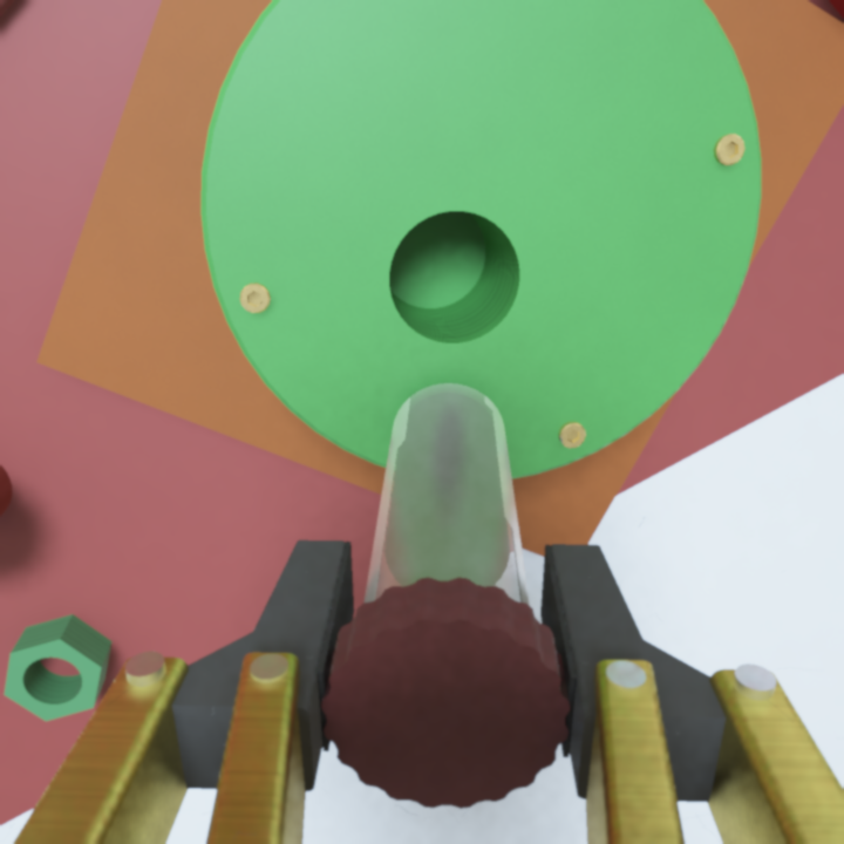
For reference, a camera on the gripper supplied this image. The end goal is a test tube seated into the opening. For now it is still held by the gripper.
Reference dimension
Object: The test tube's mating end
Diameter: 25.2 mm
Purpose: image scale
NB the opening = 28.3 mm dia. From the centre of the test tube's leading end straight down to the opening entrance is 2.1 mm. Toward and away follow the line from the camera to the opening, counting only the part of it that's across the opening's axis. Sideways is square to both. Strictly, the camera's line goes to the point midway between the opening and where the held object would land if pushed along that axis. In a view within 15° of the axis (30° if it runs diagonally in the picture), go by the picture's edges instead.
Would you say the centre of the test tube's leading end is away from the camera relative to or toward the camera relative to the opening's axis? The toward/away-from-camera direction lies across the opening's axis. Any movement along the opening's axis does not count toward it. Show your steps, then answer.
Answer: Leading end at (448, 433), opening at (455, 278)
Gap along the axis ≈ 2.1 mm
Pushed straight in, it lands at (447, 430)
Its miss has a component of 126.2 px away from the camera
Scale that way ≈ 4.34 px/mm
Offset = 126.2 / 4.34 = 29.1 mm
Answer: Away

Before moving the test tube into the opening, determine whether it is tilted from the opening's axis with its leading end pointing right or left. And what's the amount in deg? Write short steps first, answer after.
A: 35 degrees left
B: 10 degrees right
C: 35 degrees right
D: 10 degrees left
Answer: Leading end at (448, 433)
50 mm back along its center line: (447, 558)
If it were straight, that would be at (493, 537)
The difference has a component of 50.7 px left
At about 5.94 px/mm, that's 50.7 / 5.94 = 8.5 mm
Its tail end leans asin(8.5 / 50) = 10° that way, so its leading end points right
Answer: B
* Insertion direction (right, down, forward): [-0.12, -0.33, 0.94]
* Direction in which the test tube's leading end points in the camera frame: [0.04, -0.41, 0.91]
